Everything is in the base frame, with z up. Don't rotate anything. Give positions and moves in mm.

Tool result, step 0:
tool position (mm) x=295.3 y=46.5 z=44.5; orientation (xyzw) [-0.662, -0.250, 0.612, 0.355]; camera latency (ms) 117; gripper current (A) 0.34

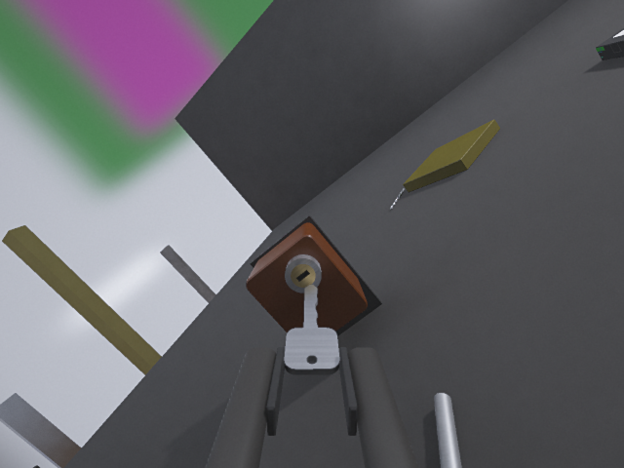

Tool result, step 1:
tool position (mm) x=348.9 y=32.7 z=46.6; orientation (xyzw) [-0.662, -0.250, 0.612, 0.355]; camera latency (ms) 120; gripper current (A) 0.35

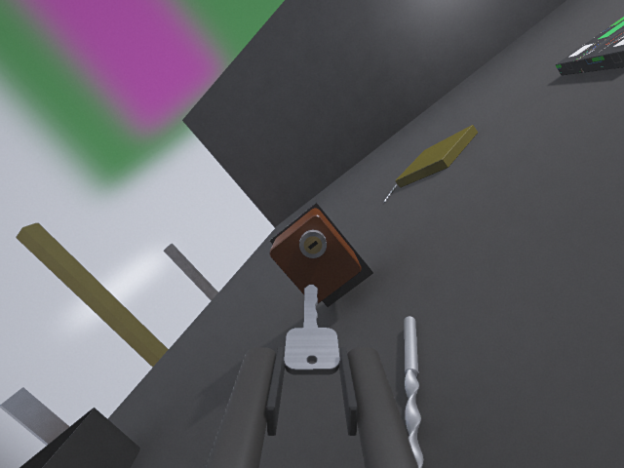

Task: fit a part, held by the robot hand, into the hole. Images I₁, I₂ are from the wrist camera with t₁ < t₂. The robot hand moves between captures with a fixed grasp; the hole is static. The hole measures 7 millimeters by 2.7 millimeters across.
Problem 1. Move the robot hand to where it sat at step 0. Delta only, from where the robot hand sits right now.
x=-53.6 y=13.8 z=-2.1

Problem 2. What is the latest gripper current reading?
0.35 A
